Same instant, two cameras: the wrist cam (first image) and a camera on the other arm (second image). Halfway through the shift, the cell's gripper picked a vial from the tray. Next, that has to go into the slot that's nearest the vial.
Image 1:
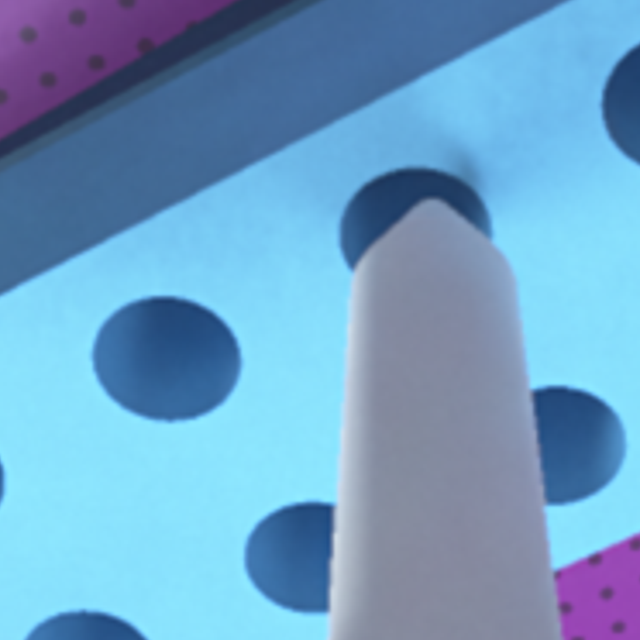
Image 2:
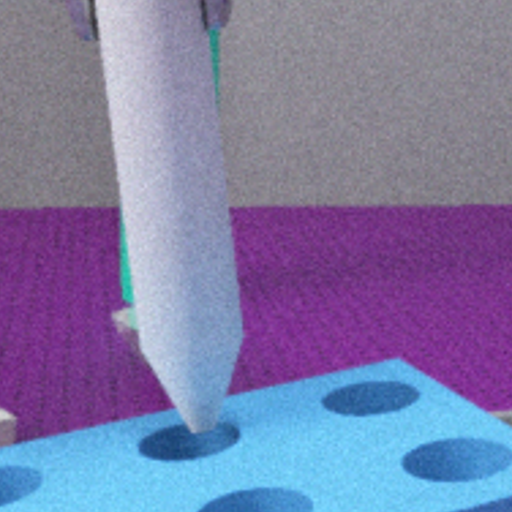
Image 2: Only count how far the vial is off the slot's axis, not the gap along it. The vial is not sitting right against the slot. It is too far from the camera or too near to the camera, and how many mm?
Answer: Too far from the camera, by 3.1 mm.
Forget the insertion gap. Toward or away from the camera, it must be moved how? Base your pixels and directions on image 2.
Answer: Toward the camera
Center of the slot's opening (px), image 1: [415, 235]
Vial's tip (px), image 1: [432, 216]
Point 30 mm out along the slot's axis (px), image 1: [417, 367]
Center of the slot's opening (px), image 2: [189, 440]
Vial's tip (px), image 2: [203, 428]
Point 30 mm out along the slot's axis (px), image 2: [172, 304]
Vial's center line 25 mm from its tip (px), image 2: [189, 315]
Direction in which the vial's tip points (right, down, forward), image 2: [0.09, 0.97, 0.22]
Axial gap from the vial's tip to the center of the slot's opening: 1.2 mm
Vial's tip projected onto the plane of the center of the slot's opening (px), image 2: [203, 433]
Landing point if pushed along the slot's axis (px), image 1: [431, 211]
